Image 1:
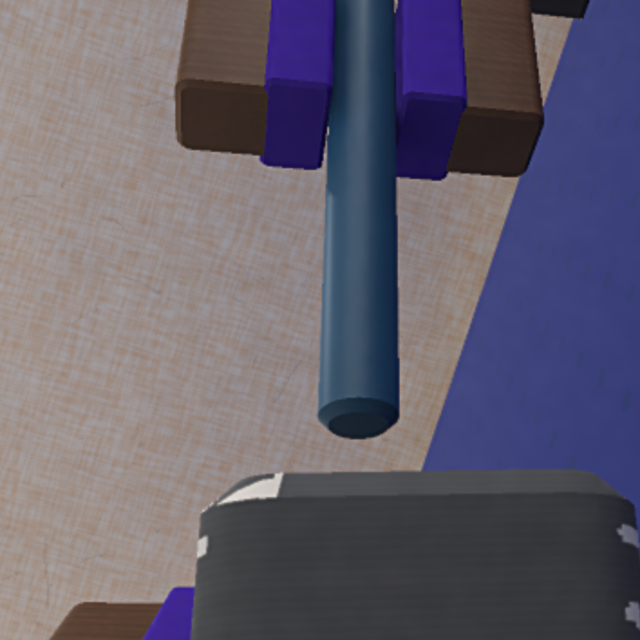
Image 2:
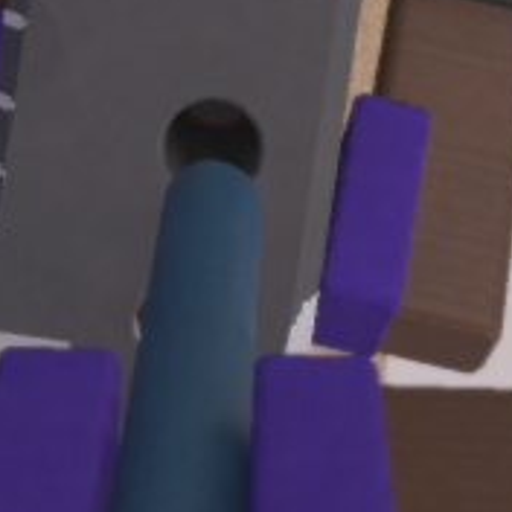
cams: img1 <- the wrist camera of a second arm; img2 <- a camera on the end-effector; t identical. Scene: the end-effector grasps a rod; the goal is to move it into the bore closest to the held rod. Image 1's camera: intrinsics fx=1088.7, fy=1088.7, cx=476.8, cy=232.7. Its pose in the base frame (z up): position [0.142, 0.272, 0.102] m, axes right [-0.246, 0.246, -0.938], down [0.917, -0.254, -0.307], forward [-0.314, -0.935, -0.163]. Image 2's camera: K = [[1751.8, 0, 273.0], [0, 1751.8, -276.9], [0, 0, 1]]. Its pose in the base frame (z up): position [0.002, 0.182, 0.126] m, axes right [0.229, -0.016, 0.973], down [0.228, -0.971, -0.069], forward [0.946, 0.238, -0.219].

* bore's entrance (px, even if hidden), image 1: (363, 545)
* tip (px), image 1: (358, 426)
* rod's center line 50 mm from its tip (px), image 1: (363, 22)
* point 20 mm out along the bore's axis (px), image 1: (366, 317)
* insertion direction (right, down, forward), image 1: [0.04, 0.88, -0.47]
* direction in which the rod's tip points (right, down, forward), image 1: [0.05, 0.81, -0.59]
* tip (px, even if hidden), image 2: (211, 202)
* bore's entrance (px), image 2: (210, 149)
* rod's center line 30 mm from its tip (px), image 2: (189, 413)
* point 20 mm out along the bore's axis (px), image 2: (203, 217)
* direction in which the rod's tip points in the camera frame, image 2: [0.01, -0.13, 0.99]
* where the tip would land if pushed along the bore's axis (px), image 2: (215, 167)
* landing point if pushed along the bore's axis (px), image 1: (357, 549)

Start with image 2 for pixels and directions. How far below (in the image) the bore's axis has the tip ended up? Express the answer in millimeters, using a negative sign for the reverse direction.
1.5

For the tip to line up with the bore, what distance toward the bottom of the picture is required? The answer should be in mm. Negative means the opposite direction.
-1.5

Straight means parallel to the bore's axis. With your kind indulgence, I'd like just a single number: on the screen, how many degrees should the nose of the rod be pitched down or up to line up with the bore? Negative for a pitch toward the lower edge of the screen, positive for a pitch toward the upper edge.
-8°

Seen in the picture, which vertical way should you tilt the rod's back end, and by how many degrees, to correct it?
Up, 8°

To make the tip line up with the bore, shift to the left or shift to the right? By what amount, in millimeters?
left, 0.3 mm

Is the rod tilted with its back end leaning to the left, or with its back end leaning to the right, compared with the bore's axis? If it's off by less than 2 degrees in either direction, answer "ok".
ok

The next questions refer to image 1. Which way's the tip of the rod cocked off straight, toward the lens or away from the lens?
Toward

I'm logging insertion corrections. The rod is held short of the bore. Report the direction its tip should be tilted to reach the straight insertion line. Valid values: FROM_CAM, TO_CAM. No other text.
FROM_CAM
